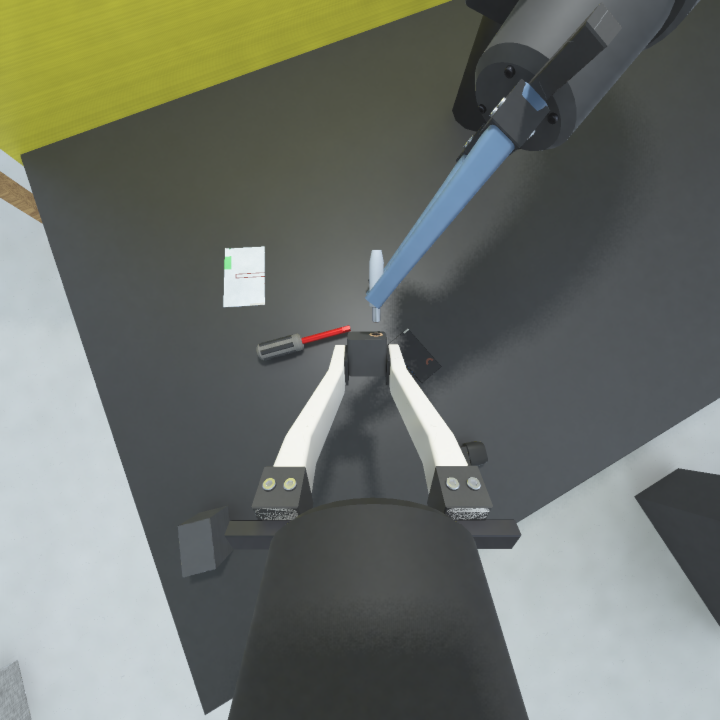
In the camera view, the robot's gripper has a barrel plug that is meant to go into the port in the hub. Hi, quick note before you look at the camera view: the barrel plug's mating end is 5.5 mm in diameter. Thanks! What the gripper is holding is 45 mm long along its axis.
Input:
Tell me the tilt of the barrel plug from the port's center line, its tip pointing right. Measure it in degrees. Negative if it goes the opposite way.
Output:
0

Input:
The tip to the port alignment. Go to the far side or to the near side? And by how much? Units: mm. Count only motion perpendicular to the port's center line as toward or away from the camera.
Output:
Can't tell exactly from this view: probably between 2.0 mm to the near side and 9.0 mm to the far side. A closer look or another angle would help.

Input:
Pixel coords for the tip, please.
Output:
x=376, y=322

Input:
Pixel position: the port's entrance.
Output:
x=376, y=334

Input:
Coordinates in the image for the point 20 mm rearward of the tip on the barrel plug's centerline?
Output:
x=376, y=291

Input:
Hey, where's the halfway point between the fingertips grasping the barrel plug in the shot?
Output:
x=372, y=300

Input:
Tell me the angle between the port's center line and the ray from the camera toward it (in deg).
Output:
74 degrees

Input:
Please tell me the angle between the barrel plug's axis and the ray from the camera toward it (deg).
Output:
77 degrees

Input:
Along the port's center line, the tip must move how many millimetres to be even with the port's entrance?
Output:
8.7 mm

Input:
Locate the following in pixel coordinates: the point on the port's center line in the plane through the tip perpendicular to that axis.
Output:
x=376, y=322

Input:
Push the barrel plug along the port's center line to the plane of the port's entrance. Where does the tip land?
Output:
x=376, y=334
